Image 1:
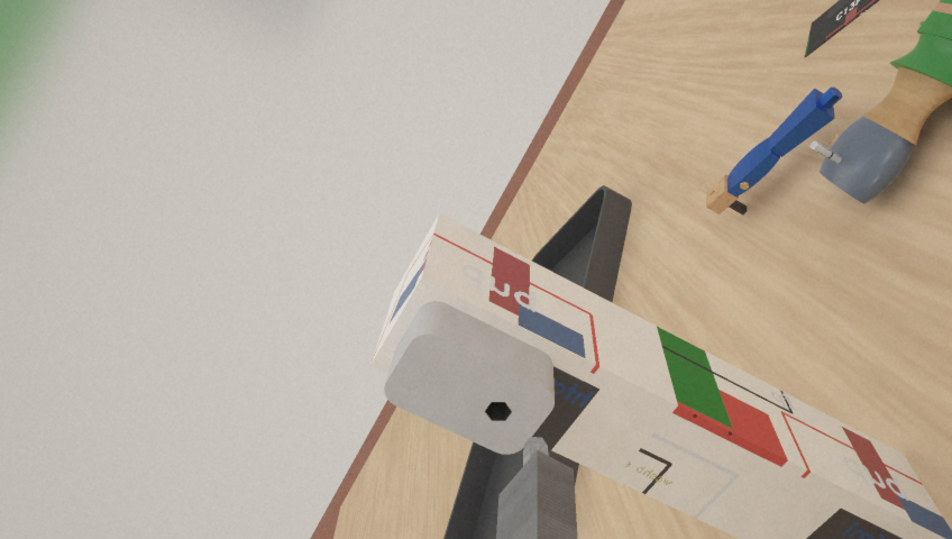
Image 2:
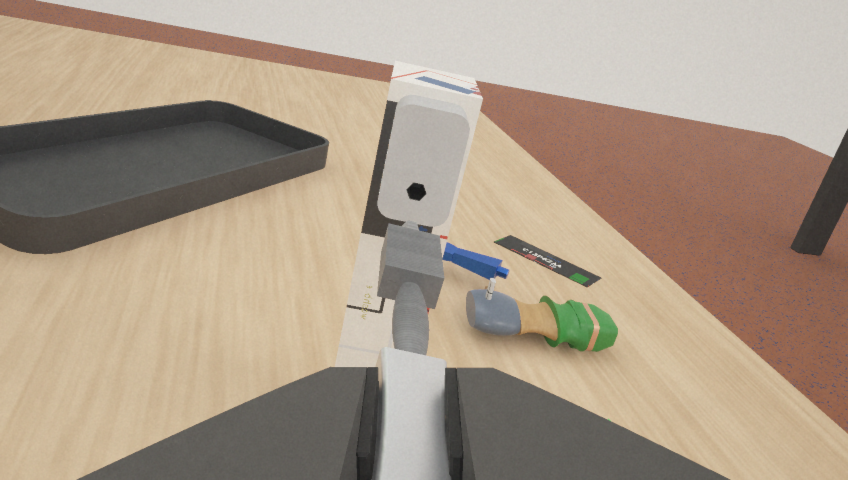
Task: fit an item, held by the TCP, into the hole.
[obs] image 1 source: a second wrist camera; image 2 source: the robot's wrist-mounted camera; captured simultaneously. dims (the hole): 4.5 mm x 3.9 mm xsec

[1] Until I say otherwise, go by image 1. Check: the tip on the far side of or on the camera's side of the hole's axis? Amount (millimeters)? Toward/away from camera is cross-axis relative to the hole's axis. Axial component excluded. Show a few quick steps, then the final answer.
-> Image 1: tip at (535, 444), hole at (498, 411)
Image 2: tip at (410, 228), hole at (416, 191)
Let g be the gap along the axis, d the offset away from image 1's camera, and s the offset to the right in image 1
s ≈ 6.6 mm
In image 1 it looks 5.1 mm out along the axis: 0.63 g + 0.77 d - 0.03 s = 5.1
In image 2 it looks -1.2 mm across the axis (right is positive): -0.95 d + 0.3 s = -1.2
Solving: g = 4.3 mm, d = 3.3 mm
Answer: far side, 3.3 mm

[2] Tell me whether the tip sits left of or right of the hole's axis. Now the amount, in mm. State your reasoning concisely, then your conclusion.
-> Tip at (535, 444), hole at (498, 411)
Gap along the axis ≈ 4.2 mm
Pushed straight in, it lands at (535, 428)
Its miss has a component of 37.8 px right
Scale that way ≈ 5.74 px/mm
Offset = 37.8 / 5.74 = 6.6 mm
Answer: right, 6.6 mm

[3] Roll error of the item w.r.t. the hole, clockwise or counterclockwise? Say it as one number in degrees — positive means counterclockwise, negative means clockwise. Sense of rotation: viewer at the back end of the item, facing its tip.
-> -3

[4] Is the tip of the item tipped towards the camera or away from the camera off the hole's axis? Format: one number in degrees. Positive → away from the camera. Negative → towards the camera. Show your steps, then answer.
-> Tip at (535, 444)
10 mm back along its center line: (535, 487)
If it were straight, that would be at (536, 488)
The difference has a component of 0.9 px towards the camera
At about 4.68 px/mm, that's 0.9 / 4.68 = 0.2 mm
Its back end leans asin(0.2 / 10) = 1° that way, so its tip points away from the camera
Answer: 1
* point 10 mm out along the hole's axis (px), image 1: (495, 451)
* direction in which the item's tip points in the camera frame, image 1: [0.07, -0.45, 0.89]
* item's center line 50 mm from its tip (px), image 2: (410, 345)
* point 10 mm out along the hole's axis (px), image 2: (416, 207)
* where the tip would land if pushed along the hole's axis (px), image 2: (410, 221)

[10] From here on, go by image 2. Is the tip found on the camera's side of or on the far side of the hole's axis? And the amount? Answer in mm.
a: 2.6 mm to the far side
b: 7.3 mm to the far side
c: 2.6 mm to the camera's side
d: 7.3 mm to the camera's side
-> b
